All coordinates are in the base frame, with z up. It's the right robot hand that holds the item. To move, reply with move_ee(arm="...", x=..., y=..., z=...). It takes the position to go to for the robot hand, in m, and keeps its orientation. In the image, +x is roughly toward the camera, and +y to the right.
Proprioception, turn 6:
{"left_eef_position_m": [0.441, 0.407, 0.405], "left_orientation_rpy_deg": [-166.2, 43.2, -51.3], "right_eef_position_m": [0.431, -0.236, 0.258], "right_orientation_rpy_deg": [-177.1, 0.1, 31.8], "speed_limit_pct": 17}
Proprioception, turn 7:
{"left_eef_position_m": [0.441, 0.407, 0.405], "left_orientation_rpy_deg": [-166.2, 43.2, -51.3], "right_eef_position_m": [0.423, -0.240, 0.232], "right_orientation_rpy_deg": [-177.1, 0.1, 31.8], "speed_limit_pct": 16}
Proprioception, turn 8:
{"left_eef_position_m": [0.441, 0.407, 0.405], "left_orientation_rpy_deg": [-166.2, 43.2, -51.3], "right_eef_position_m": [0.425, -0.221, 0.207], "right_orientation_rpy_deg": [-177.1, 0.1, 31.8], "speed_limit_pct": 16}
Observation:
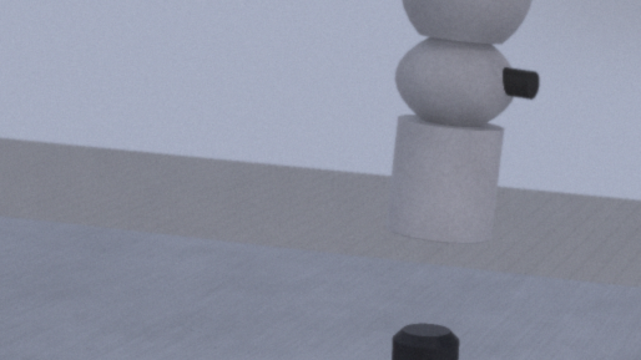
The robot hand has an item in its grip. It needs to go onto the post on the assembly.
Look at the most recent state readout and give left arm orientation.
[-166.2, 43.2, -51.3]
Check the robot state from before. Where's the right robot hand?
[0.425, -0.221, 0.207]
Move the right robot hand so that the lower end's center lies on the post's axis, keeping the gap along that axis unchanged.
move_ee(arm="right", x=0.426, y=-0.222, z=0.207)
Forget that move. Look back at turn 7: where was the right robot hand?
[0.423, -0.240, 0.232]
